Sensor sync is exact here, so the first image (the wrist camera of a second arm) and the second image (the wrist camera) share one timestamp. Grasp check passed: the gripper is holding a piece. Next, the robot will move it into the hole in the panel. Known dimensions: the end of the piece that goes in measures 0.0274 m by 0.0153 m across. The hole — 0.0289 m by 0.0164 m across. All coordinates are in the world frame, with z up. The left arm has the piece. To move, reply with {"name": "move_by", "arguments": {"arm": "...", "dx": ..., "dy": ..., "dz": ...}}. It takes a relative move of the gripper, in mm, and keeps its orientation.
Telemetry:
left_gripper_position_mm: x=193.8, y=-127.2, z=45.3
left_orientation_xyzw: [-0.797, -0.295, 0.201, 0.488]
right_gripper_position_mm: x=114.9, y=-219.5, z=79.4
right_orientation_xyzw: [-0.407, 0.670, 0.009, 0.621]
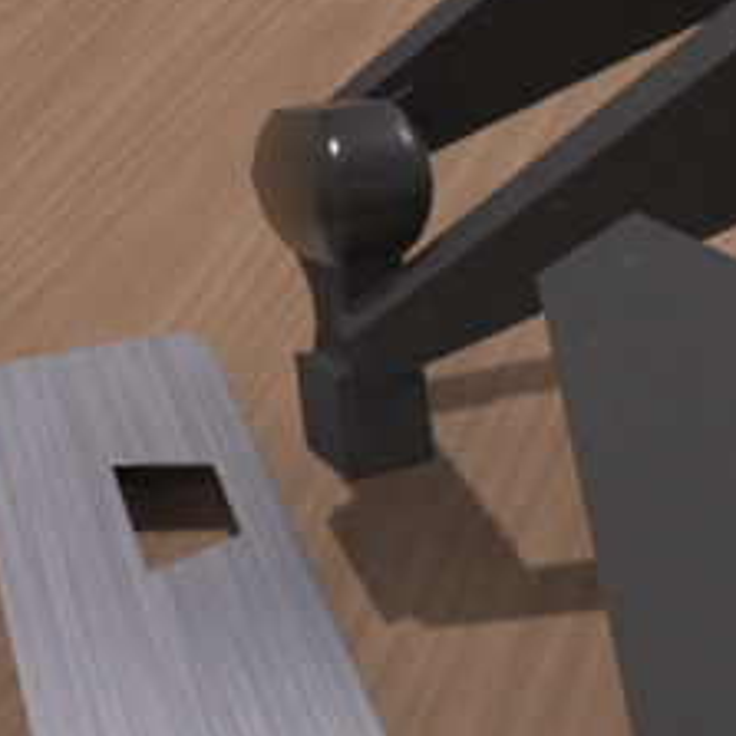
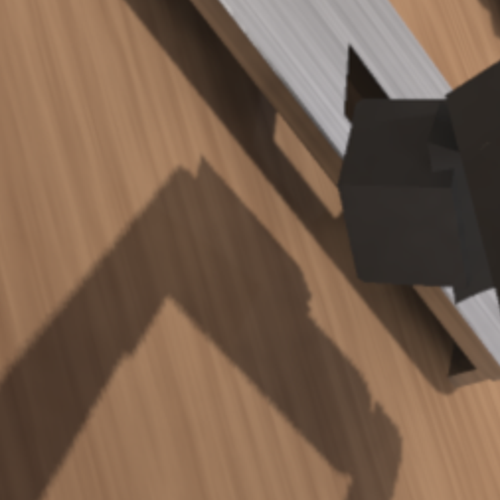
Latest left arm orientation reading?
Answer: [-0.797, -0.295, 0.201, 0.488]

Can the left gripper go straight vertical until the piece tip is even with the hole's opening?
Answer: {"name": "move_by", "arguments": {"arm": "left", "dx": 0.0, "dy": 0.0, "dz": -7.0}}
